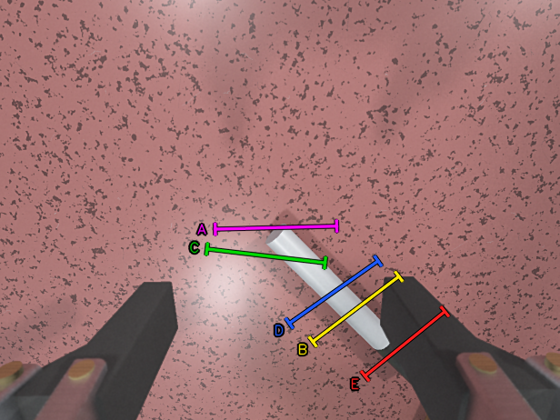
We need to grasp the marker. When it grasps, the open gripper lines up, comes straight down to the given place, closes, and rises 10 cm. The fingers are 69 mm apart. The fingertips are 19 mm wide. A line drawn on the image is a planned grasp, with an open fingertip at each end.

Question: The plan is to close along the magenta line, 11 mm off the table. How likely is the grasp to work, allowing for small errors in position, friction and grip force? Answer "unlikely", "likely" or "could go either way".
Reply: unlikely
